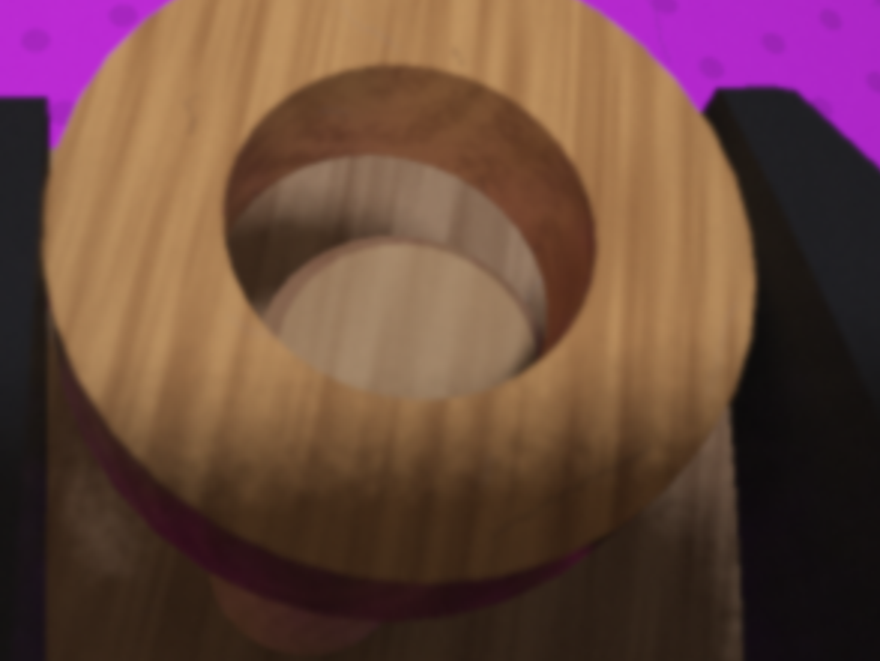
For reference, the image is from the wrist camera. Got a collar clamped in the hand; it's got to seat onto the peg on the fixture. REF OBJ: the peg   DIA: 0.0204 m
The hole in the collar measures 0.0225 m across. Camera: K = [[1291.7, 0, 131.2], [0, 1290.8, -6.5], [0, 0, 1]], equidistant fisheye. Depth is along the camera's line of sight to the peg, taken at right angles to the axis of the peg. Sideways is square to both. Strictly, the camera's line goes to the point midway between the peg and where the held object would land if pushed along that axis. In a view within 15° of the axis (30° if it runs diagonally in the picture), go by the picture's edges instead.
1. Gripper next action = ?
Move the collar 3.3 mm right and 2.6 mm toward the camera. Then slide it straight on.
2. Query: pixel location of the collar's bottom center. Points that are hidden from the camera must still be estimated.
[382, 300]
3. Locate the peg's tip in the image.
[409, 361]
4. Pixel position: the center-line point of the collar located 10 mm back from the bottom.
[410, 228]
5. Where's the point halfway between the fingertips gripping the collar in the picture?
[395, 109]
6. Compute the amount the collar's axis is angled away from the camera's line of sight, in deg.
27
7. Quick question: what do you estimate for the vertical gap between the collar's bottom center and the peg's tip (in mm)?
1.5
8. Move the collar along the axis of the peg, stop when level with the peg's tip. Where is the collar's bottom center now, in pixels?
[378, 310]
